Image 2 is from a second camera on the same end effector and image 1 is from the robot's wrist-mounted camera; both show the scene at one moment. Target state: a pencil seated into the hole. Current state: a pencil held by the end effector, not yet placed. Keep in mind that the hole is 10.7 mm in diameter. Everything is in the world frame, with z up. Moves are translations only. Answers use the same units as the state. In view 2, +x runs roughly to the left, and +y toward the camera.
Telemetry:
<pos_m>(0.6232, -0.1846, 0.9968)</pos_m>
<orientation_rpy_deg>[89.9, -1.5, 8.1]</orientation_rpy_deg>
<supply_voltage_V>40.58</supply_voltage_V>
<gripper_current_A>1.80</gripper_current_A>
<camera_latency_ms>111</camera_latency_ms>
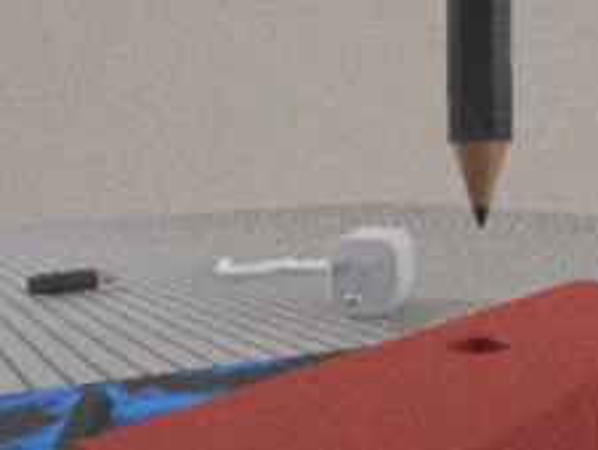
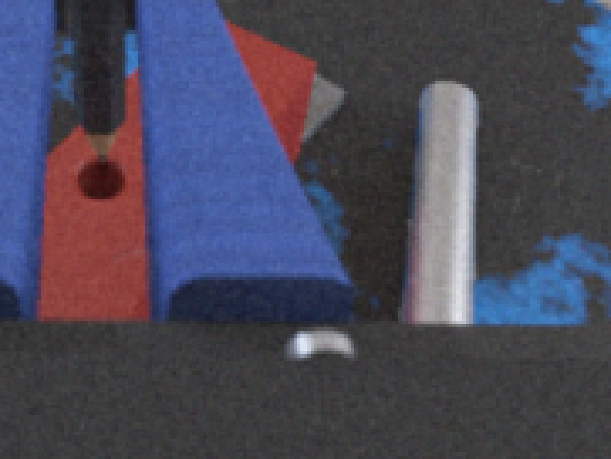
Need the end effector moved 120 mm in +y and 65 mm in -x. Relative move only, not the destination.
(-0.0650, 0.1200, 0.0000)

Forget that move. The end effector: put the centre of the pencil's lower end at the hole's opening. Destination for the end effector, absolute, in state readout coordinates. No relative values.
(0.6253, -0.1954, 0.9772)

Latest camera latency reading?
111 ms
